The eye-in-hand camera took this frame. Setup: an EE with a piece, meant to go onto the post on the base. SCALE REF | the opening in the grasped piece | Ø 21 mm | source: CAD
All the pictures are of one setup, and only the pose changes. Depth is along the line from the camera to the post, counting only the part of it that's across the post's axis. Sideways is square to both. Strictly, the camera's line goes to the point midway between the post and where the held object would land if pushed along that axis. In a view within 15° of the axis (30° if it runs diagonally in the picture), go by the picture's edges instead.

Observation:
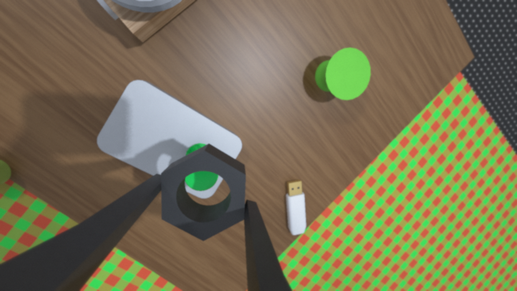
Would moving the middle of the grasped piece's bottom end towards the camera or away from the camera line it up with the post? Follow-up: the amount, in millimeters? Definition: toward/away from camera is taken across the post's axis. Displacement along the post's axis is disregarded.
away, 6.0 mm

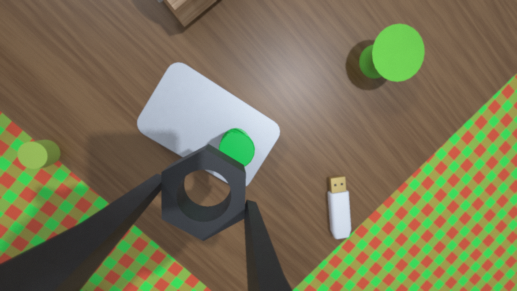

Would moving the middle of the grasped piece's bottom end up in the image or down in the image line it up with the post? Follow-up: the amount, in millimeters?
up, 12.1 mm

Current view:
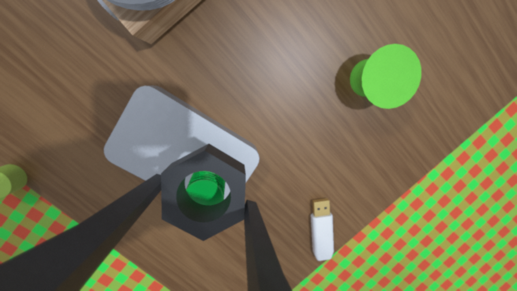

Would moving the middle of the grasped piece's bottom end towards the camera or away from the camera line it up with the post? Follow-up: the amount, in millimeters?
away, 11.2 mm

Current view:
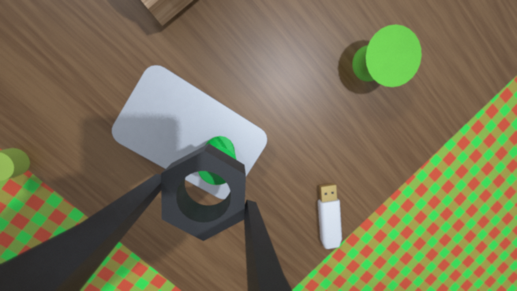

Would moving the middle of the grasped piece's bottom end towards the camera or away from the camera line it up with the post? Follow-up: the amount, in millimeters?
towards, 6.2 mm

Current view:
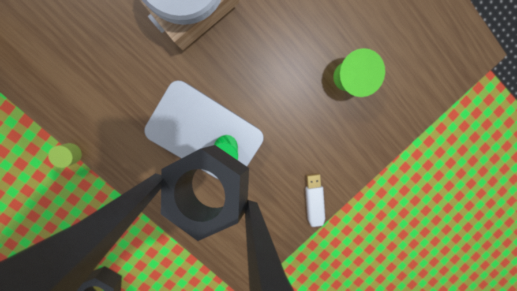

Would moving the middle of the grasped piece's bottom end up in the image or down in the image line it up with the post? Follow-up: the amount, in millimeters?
up, 0.5 mm

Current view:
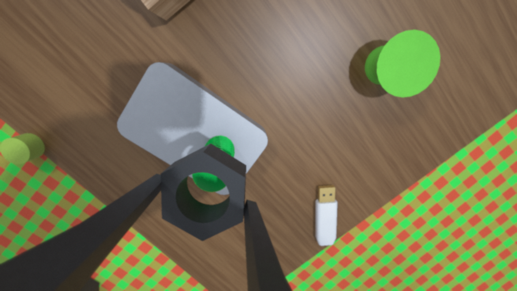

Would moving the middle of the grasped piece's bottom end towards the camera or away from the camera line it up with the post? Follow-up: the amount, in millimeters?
away, 1.8 mm

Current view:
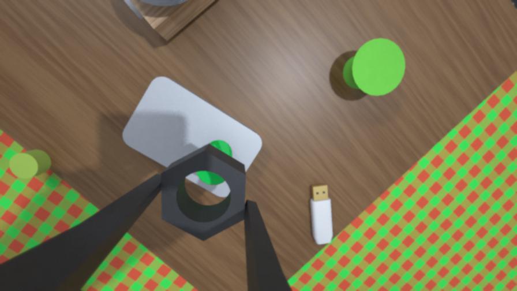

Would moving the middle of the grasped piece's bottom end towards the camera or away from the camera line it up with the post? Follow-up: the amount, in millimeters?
0.0 mm

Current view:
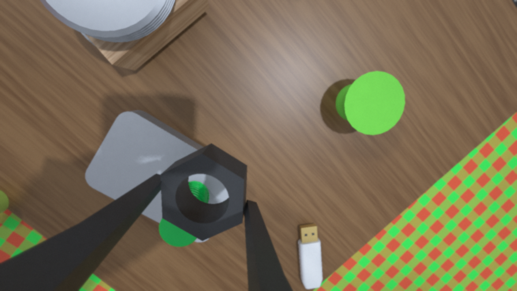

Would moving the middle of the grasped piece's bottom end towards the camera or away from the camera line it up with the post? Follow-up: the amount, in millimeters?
away, 28.2 mm
